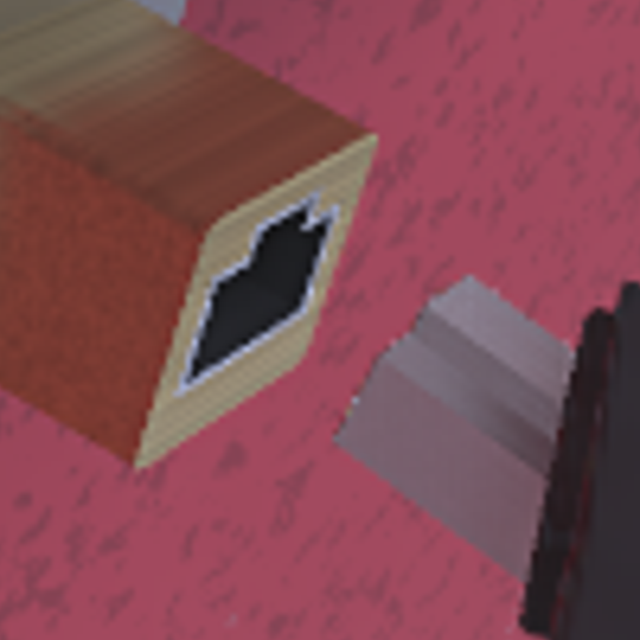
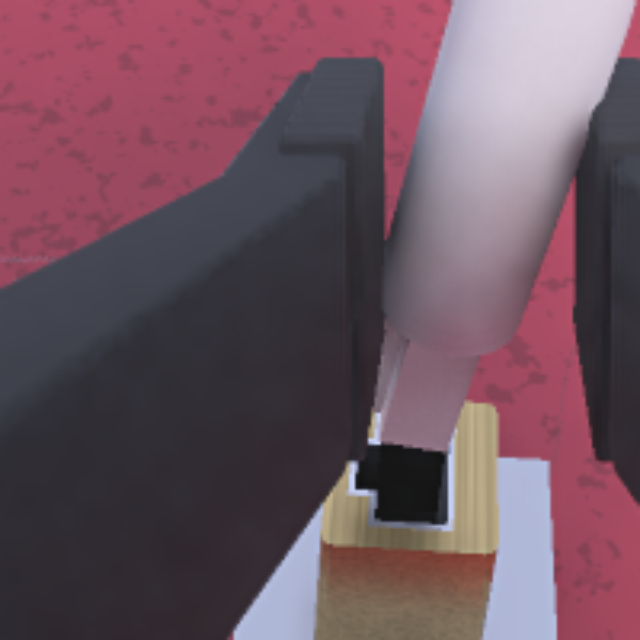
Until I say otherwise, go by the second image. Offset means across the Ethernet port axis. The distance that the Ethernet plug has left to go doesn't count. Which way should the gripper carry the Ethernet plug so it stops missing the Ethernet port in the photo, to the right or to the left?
It should carry it to the right.
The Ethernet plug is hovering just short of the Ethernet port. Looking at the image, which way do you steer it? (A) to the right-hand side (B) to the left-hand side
A
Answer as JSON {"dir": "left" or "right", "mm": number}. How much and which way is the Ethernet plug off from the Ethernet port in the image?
{"dir": "left", "mm": 0.7}
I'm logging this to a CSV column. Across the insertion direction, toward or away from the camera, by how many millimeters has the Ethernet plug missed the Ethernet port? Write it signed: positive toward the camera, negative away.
-0.9
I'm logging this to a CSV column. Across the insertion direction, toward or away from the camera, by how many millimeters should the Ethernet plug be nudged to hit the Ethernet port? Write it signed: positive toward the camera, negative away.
0.9
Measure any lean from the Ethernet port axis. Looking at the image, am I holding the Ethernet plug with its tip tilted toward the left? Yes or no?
Yes
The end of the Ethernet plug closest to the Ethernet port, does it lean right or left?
It leans left.
